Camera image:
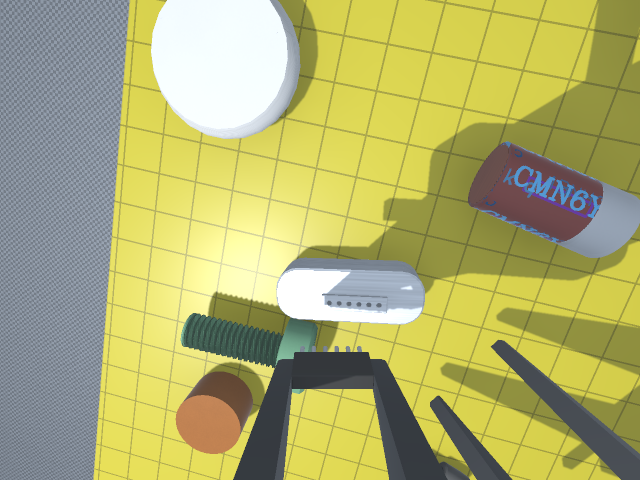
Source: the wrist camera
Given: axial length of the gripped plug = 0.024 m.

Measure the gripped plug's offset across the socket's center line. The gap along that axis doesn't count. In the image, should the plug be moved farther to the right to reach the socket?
Yes
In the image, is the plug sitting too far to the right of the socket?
No
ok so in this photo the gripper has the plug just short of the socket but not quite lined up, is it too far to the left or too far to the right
too far to the left
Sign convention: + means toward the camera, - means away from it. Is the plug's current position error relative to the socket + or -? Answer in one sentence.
The error is -.
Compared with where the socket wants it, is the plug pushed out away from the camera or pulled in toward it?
Pushed out
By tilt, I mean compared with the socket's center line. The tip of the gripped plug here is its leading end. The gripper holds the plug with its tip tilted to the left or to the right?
The tip is tilted to the left.
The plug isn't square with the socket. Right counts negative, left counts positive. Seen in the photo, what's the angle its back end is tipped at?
-7°
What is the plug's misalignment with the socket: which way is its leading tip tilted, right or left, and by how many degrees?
Left, 7 degrees
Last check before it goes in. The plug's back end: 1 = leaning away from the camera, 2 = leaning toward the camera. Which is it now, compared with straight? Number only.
1
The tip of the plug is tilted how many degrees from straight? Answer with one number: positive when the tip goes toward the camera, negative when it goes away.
+2°
